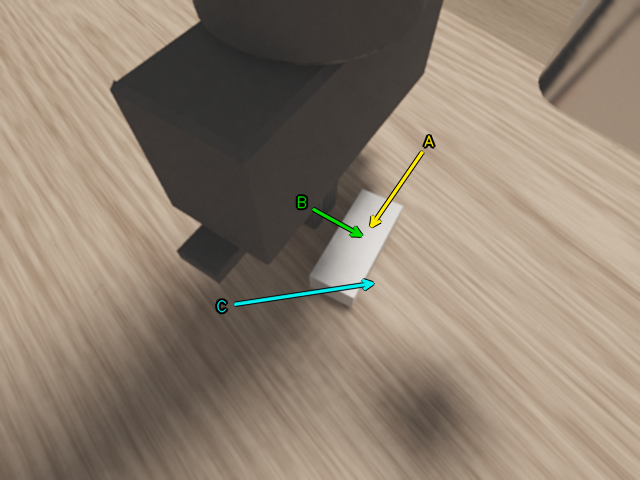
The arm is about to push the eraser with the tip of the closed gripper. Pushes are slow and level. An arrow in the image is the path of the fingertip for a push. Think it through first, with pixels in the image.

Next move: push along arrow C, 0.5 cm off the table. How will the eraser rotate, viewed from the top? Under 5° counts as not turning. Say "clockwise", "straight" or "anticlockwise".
Center of mass: [357, 245]
Path: [235, 304] to [372, 283]
Looking along the push, its line passes 1.9 cm right of the center of mass.
Pushing on the right turns it counterclockwise.
Answer: anticlockwise
